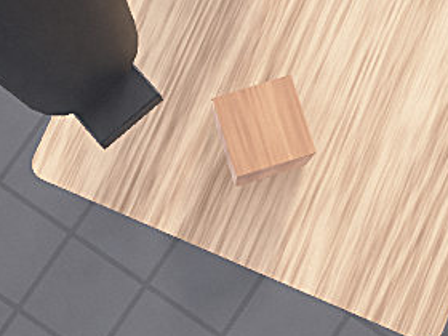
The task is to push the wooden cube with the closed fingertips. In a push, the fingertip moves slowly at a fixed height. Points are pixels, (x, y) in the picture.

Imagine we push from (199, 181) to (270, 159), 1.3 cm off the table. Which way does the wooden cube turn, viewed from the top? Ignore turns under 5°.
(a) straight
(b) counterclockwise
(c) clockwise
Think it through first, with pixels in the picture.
In the picture, it goes mostly right.
The center of mass is at (261, 134).
The push's line passes below the center of mass.
Pushing right, below the center of mass, turns it counterclockwise.
Answer: b
